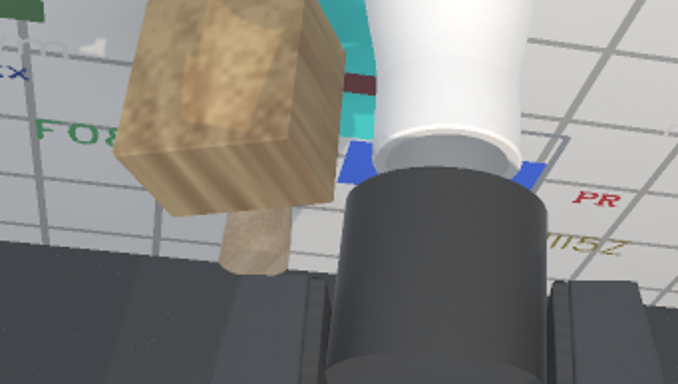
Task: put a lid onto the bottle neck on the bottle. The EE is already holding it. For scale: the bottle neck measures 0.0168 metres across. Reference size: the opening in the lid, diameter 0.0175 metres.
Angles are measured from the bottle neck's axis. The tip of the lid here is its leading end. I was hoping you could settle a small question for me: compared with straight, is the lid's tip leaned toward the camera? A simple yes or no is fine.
Yes
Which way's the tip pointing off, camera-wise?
Toward the camera.
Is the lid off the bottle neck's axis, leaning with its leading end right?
yes
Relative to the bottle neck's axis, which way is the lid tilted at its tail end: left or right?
left
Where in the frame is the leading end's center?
(446, 209)
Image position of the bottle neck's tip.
(447, 164)
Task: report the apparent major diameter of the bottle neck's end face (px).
150
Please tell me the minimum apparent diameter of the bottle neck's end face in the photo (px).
71
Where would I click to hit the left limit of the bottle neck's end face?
(372, 163)
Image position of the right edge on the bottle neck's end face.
(522, 165)
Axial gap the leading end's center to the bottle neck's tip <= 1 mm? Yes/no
no
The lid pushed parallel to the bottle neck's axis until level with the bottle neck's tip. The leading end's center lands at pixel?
(447, 164)
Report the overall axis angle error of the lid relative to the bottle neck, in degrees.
3
